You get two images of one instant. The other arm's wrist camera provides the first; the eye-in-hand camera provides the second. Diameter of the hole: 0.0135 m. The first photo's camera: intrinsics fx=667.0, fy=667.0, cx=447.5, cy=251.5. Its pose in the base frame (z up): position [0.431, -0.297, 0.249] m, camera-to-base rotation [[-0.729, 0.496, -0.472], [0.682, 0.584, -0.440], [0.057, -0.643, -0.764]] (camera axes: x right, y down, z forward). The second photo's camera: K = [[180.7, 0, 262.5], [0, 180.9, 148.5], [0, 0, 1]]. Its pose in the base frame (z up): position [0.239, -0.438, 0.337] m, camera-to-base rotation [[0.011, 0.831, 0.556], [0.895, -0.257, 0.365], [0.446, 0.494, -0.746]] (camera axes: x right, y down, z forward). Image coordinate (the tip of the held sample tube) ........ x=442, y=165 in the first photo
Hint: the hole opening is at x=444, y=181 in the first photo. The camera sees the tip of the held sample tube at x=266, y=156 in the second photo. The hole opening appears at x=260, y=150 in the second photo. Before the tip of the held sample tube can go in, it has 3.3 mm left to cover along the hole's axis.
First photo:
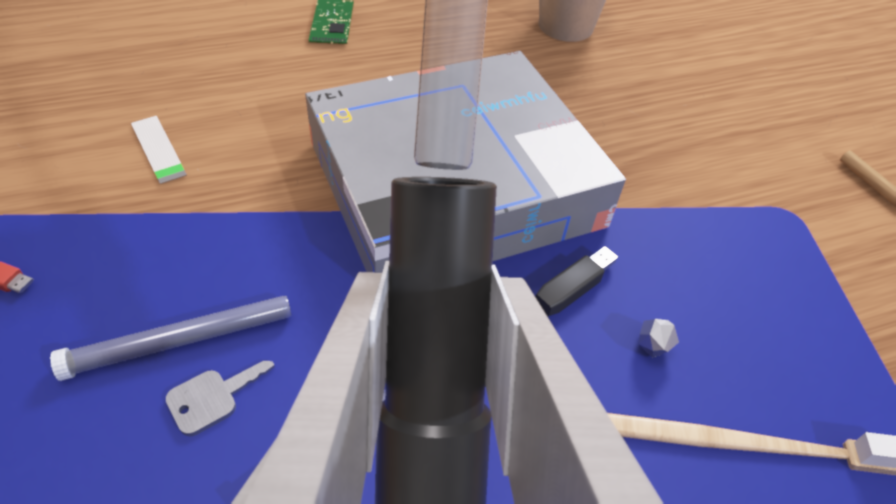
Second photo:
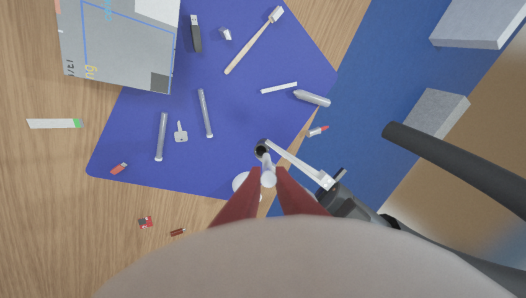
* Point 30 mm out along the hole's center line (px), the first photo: x=451, y=5
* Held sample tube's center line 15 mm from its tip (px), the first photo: x=450, y=71
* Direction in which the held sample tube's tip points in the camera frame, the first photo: [-0.09, 0.97, 0.24]
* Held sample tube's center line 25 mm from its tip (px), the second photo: x=266, y=160
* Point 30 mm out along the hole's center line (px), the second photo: x=258, y=155
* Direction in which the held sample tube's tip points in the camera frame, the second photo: [0.00, -0.15, 0.99]
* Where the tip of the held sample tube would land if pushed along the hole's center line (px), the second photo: x=266, y=155
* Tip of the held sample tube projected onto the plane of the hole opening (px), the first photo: x=441, y=185
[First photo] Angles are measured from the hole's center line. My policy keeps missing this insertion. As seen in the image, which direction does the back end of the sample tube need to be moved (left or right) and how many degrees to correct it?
Left, 2 degrees
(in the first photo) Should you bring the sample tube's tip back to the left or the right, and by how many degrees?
The right, 2°
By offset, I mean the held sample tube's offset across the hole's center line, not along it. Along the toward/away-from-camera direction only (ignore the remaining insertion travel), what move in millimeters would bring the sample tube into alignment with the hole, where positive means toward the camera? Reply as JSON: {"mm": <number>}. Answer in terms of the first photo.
{"mm": -9.4}
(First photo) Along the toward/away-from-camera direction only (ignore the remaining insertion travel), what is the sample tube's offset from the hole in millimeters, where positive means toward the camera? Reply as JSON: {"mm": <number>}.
{"mm": 9.4}
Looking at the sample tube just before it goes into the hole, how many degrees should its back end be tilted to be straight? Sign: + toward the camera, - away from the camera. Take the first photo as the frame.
-3°
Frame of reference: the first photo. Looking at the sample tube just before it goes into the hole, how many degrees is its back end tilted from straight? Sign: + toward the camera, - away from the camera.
+3°
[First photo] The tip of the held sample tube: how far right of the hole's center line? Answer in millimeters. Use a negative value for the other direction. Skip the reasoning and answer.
-0.4
